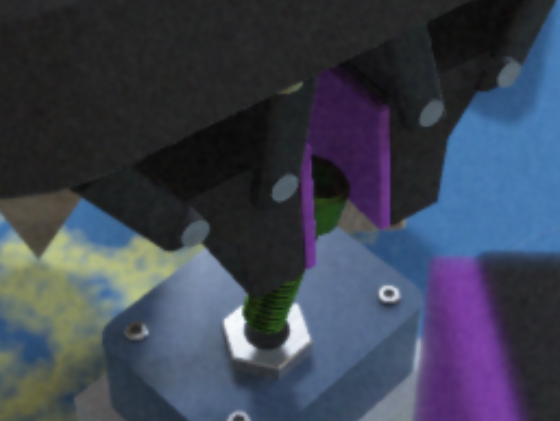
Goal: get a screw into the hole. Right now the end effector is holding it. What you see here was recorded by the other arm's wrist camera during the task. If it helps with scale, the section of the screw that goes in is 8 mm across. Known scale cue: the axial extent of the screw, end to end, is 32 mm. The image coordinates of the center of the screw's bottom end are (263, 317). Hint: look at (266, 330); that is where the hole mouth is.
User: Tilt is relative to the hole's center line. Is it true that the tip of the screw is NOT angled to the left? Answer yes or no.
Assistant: no
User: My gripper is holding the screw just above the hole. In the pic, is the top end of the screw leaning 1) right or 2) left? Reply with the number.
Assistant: 1
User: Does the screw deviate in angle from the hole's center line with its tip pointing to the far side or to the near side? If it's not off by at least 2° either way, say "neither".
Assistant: near side
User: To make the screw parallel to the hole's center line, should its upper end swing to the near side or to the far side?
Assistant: near side
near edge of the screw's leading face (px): (264, 333)
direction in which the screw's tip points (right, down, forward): [-0.24, 0.79, 0.57]
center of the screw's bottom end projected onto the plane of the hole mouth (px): (263, 334)
